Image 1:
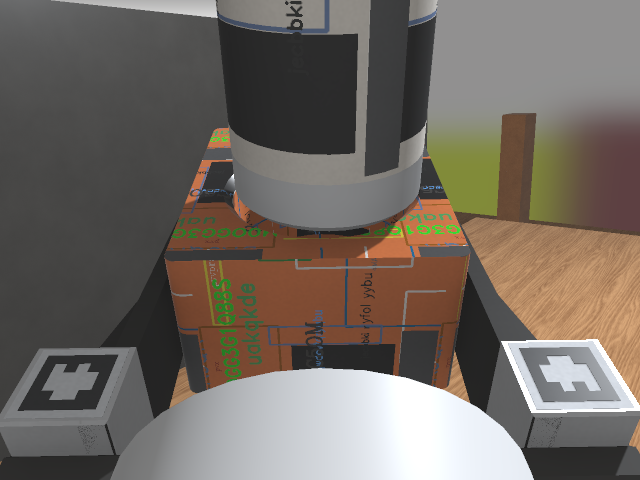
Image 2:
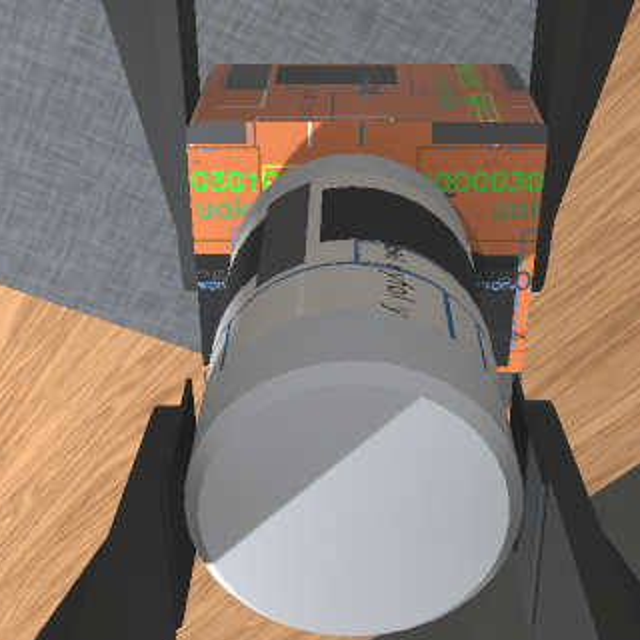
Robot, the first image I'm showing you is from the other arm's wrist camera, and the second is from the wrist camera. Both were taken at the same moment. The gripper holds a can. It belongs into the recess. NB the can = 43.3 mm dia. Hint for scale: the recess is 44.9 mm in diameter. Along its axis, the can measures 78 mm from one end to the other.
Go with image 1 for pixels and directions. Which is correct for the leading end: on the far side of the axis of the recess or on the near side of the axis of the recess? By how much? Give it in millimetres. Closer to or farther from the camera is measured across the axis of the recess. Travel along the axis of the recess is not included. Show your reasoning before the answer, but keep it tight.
Image 1: leading end at [327, 188], recess at [321, 186]
Image 2: leading end at [350, 266], recess at [357, 291]
Let g be the gap along the axis, d the offset away from image 1's camera, and s the offset to the right in image 1
s ≈ 1.4 mm
In image 1 it looks -0.4 mm out along the axis: 0.89 g + 0.45 d = -0.4
In image 2 it looks -4.6 mm out along the axis: 0.42 g + 0.91 d - 0.04 s = -4.6
Solving: g = 2.7 mm, d = -6.2 mm
=> near side, 6.2 mm
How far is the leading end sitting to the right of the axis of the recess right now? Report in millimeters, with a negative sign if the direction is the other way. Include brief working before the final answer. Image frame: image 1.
Leading end at [327, 188], recess at [321, 186]
Gap along the axis ≈ 2.8 mm
Pushed straight in, it lands at [327, 198]
Its miss has a component of 5.6 px right
Scale that way ≈ 4.06 px/mm
Offset = 5.6 / 4.06 = 1.4 mm
=> 1.4
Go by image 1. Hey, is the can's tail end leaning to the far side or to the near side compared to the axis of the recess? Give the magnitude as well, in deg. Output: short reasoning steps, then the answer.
Leading end at [327, 188]
30 mm back along its center line: [326, 60]
If it were straight, that would be at [326, 60]
The difference has a component of 0.0 px to the near side
At about 1.27 px/mm, that's 0.0 / 1.27 = 0.0 mm
Its tail end leans asin(0.0 / 30) = 0° that way
=> 0°
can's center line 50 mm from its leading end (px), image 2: [352, 405]
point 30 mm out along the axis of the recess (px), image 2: [358, 368]
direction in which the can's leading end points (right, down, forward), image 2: [0.02, -0.57, 0.82]
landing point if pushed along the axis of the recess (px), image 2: [350, 260]
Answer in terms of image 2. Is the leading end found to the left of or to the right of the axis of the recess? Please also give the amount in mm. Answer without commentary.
left, 1.1 mm
